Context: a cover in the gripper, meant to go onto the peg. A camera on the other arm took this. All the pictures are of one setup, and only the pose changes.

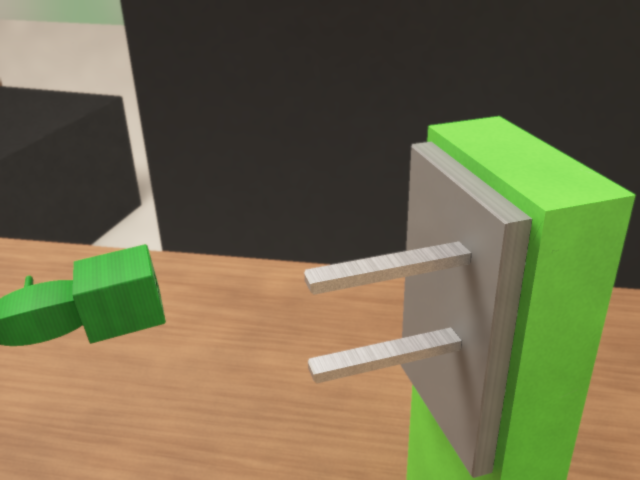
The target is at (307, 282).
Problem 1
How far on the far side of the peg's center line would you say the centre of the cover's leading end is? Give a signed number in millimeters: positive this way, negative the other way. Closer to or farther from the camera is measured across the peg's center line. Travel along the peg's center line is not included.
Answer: 2.2
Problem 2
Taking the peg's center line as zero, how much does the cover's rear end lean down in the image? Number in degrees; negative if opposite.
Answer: 4.3
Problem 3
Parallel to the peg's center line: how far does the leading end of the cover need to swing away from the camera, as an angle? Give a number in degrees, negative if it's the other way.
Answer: 1.9

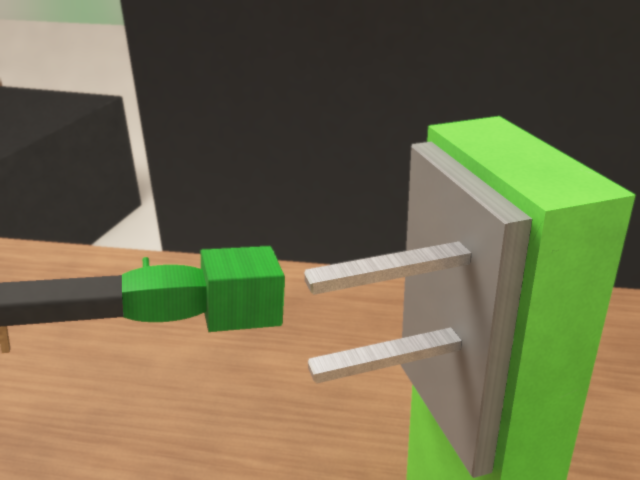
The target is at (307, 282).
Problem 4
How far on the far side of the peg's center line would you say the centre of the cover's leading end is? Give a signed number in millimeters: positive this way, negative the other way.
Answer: -1.0
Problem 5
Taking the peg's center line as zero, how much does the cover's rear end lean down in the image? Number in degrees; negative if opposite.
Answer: -6.6
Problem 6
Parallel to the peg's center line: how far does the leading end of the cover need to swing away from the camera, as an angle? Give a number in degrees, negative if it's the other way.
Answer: -1.9

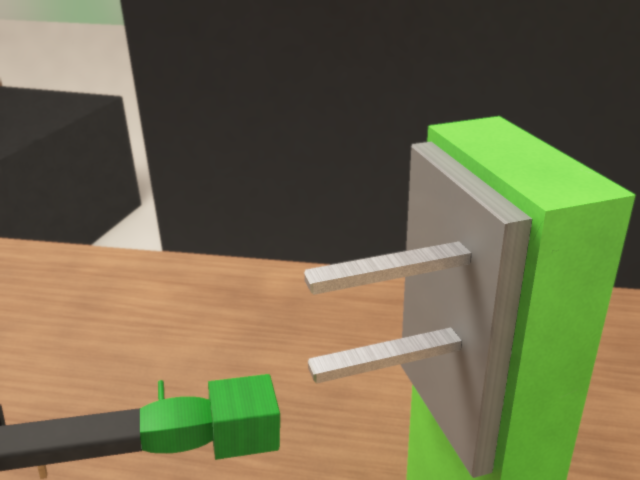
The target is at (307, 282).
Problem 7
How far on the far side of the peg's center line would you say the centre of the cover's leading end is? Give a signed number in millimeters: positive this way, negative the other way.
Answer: 21.2
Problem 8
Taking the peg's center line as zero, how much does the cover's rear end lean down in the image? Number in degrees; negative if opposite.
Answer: -5.6
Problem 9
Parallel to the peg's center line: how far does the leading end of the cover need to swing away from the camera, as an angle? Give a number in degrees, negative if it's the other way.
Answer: 0.1

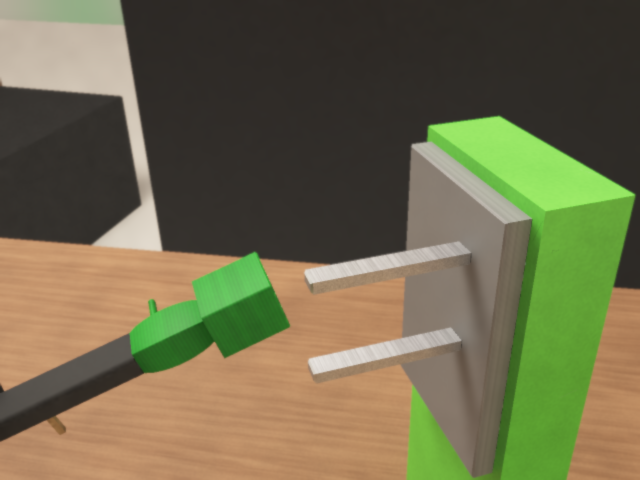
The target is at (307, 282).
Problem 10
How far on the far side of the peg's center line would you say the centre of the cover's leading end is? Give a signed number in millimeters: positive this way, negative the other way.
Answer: -0.1
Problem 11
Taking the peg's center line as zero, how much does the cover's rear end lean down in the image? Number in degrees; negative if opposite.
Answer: 14.5
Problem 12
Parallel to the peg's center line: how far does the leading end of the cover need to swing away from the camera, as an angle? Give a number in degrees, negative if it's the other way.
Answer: 9.8

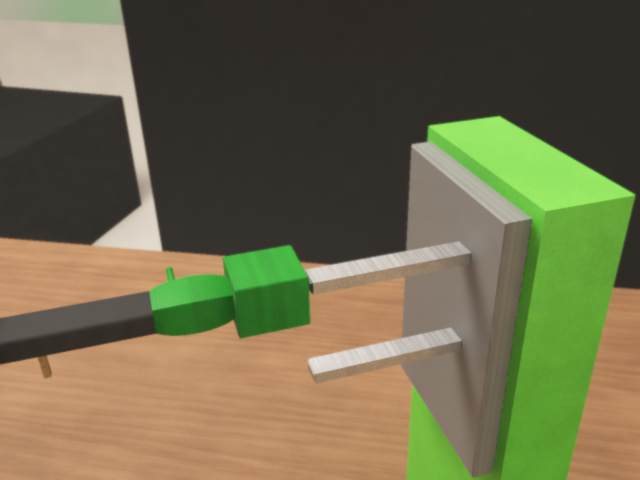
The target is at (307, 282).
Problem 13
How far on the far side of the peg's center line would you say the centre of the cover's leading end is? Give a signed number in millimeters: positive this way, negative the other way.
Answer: 0.0
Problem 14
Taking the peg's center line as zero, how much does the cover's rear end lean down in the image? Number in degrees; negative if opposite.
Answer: 0.0
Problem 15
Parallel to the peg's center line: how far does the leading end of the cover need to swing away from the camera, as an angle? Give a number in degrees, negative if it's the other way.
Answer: 0.0

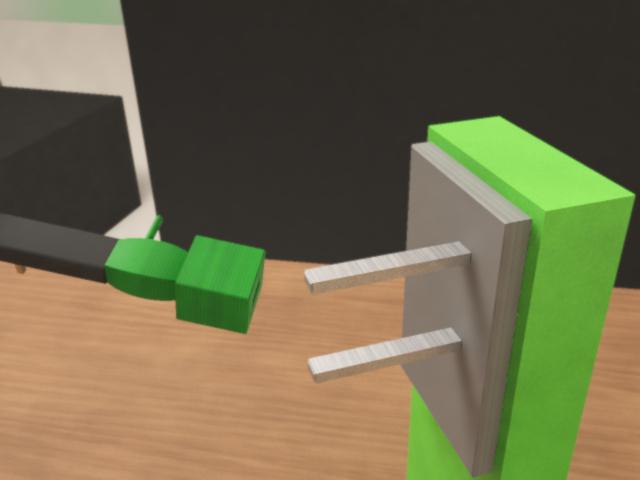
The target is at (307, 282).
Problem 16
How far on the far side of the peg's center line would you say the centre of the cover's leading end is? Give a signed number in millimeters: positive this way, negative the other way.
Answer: 0.0
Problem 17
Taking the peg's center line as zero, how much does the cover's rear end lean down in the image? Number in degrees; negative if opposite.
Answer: -22.9
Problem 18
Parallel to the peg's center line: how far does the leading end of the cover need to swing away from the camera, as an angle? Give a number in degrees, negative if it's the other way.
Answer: 14.6

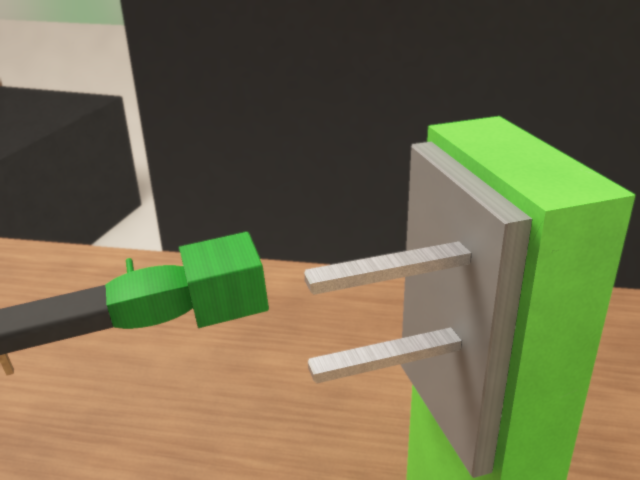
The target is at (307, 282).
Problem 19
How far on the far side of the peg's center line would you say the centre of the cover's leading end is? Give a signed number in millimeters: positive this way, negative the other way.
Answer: 1.0
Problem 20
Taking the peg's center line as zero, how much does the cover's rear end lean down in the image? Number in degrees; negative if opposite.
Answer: 3.0
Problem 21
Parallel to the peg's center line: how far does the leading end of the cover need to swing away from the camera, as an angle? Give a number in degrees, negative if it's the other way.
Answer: 1.8

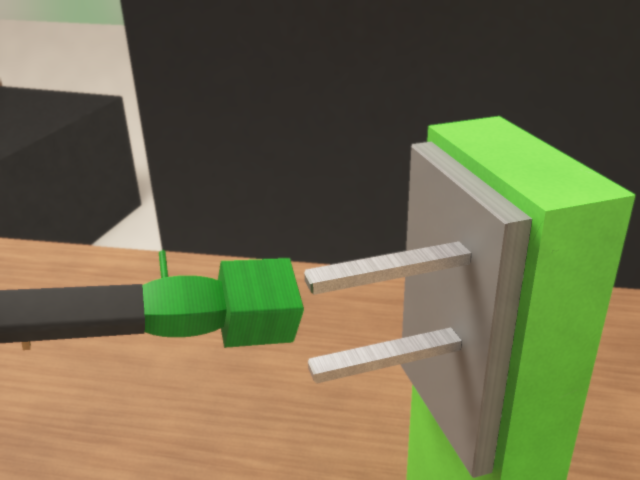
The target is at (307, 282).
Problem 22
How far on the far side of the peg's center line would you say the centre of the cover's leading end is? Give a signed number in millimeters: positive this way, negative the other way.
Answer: 1.7
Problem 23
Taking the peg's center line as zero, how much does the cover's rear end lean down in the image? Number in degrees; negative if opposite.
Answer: -7.6
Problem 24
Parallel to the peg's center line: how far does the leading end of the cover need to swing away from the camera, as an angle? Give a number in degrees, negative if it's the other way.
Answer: -5.0
